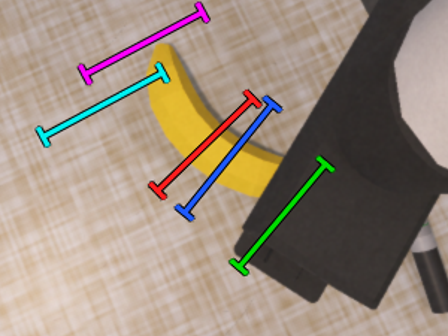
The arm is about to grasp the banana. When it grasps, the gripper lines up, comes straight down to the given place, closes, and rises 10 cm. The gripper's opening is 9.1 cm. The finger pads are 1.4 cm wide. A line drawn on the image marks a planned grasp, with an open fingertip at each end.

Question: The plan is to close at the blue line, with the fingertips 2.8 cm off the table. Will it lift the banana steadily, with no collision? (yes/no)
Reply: no
